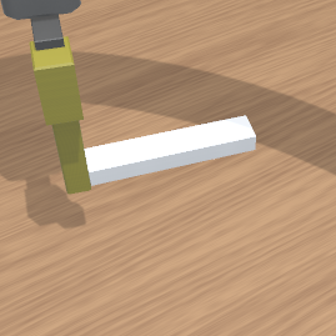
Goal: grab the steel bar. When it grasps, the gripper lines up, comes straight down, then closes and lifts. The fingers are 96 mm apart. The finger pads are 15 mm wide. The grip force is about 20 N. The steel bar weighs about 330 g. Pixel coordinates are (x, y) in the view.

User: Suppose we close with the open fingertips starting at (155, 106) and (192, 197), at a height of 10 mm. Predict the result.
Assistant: It's held firmly, and lifts cleanly.
